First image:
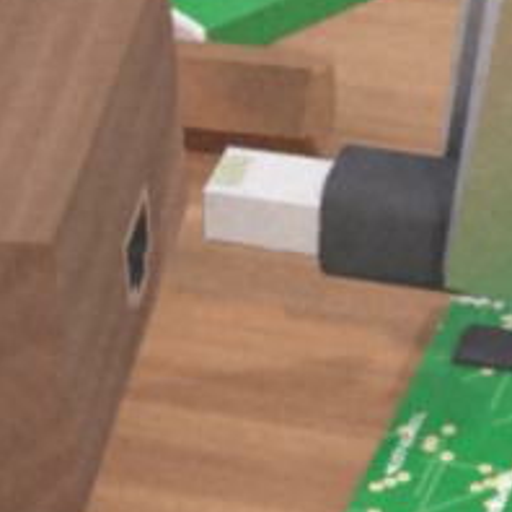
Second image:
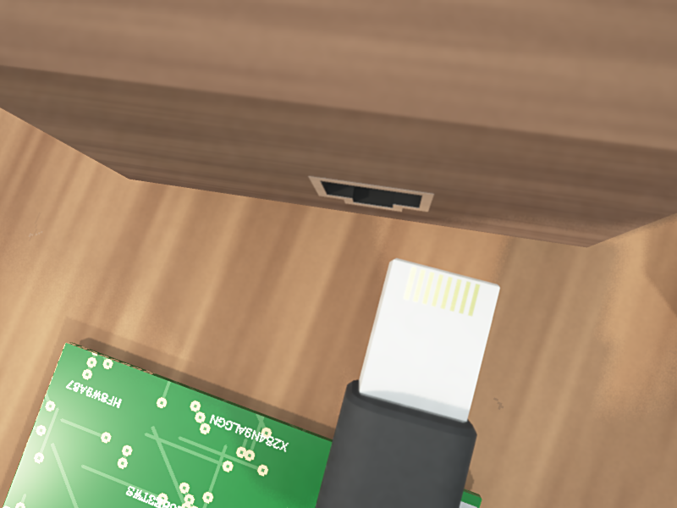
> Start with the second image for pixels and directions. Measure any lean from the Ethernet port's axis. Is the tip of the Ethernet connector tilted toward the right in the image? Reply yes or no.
yes

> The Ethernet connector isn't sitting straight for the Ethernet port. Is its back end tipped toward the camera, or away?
Away

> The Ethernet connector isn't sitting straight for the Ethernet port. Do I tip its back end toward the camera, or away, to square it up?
Toward

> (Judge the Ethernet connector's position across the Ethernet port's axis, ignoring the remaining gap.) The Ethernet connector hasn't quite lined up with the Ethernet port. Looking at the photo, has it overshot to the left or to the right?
It has overshot to the right.

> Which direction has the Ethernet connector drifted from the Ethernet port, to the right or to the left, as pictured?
It has drifted to the right.

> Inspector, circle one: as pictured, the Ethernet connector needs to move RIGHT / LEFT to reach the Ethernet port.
Left

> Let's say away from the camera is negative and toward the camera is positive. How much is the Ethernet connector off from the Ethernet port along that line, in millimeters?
+2.1 mm

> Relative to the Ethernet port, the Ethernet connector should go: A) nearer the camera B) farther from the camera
B

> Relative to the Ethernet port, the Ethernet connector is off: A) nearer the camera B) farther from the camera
A
